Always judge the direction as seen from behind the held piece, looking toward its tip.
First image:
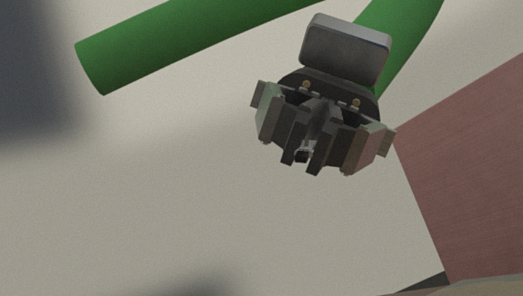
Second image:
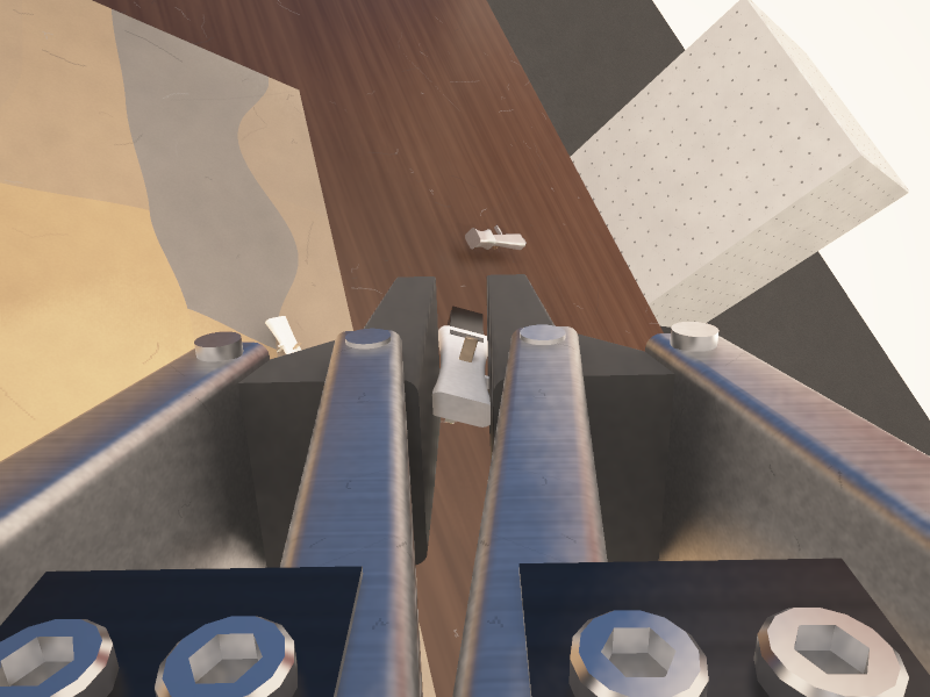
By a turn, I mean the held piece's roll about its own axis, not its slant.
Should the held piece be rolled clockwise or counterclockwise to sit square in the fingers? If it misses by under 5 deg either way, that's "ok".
Counterclockwise
